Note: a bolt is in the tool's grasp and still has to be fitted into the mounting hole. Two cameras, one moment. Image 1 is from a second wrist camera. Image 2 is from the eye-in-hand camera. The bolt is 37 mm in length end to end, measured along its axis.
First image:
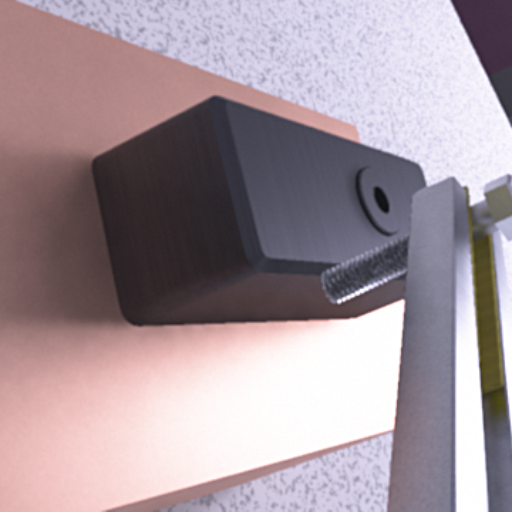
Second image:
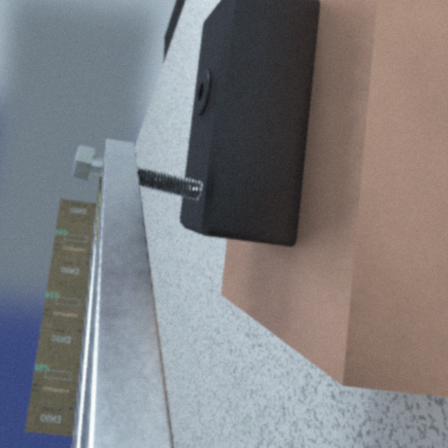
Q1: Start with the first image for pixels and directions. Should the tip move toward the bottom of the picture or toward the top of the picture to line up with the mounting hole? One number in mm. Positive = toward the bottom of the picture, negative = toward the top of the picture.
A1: -11.6
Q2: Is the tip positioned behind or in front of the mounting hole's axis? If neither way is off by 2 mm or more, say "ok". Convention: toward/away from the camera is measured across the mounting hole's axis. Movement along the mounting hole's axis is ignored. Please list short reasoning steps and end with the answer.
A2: The first image: tip at [329, 287], mounting hole at [381, 199]
The second image: tip at [199, 191], mounting hole at [200, 92]
Let g be the gap along the axis, d the offset away from the first image's camera, and s the offset downward in the first image
s ≈ 11.6 mm
In the first image it looks -14.3 mm out along the axis: 0.91 g + 0.42 d - 0.01 s = -14.3
In the second image it looks 28.0 mm across the axis (down is positive): -0.87 d - 0.49 s = 28.0
Solving: g = 2.3 mm, d = -38.7 mm
Answer: In front
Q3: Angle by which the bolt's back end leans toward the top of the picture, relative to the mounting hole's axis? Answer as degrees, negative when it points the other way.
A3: +1
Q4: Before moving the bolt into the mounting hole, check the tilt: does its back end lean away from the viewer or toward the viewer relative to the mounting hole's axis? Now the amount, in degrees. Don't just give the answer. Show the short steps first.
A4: If it were straight, the bolt would be seen about 60° from end-on
It's seen about 66° from end-on
Its back end leans 66 - 60 = 6° away from the viewer, so its tip points toward the viewer
Answer: Away, 6°
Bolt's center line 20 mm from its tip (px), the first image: [431, 241]
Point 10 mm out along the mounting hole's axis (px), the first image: [420, 182]
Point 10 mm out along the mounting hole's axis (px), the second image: [172, 88]
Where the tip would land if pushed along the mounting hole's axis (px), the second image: [207, 192]
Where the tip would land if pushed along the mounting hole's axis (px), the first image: [318, 292]
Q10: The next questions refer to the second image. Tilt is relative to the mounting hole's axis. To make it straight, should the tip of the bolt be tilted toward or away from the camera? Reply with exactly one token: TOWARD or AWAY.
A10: AWAY
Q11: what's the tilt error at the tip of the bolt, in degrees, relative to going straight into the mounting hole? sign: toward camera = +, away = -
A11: +4°
